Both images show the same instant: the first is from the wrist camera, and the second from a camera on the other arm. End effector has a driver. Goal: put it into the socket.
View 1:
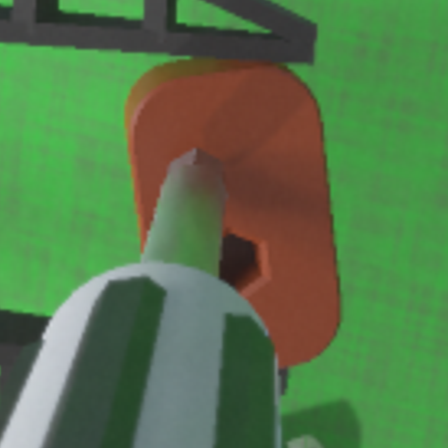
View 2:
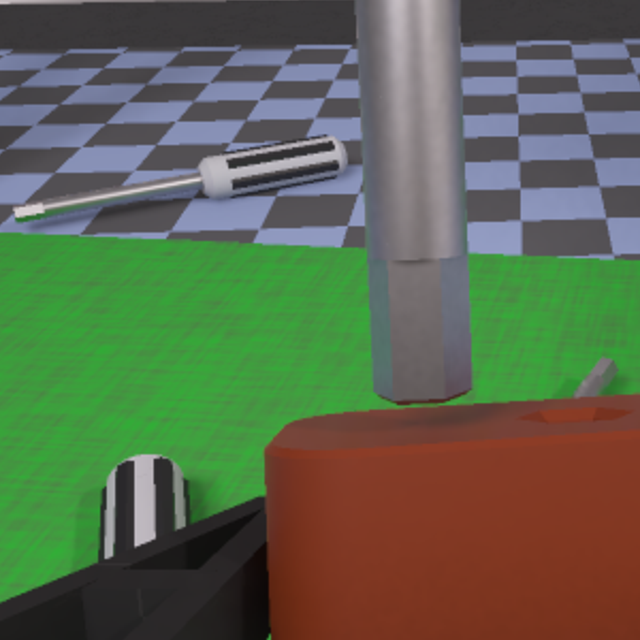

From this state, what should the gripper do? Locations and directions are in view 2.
Swing the driver's rear end 7 degrees away from the camera, pivoting on its leading end. Roll it 6 degrees counterclockwise, as seen from its rear end. Shift the driver 11 mm right and 4 mm away from the camera. Then push it straight in.
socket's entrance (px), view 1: [234, 265]
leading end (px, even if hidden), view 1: [197, 177]
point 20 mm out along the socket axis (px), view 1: [253, 312]
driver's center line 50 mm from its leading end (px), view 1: [173, 300]
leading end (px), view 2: [423, 395]
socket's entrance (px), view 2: [575, 414]
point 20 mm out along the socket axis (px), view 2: [565, 149]
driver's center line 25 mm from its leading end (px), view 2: [409, 35]
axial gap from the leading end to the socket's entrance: 2 mm
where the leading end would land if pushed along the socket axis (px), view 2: [424, 430]
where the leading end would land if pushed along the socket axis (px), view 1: [196, 173]
